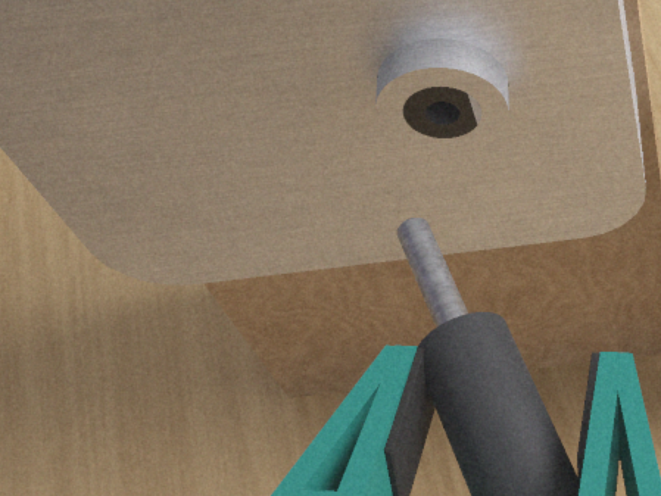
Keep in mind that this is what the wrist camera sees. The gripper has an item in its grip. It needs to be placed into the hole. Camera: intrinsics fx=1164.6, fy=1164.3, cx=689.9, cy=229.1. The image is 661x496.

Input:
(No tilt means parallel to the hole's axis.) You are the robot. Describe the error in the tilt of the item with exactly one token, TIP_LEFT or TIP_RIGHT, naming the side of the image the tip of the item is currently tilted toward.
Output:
TIP_LEFT
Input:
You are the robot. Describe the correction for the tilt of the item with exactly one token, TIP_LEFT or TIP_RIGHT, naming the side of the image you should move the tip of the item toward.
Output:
TIP_RIGHT
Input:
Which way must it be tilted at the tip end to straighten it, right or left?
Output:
right
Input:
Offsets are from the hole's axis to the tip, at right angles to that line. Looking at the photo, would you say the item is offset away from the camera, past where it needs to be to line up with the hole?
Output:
No
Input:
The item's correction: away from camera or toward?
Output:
Away from the camera.
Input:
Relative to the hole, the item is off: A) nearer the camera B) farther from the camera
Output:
A
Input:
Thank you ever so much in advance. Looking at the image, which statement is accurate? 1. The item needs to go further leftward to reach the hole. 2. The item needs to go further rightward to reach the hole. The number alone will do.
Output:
2
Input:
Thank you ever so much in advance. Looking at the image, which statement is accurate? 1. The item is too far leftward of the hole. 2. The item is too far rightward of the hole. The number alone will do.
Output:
1
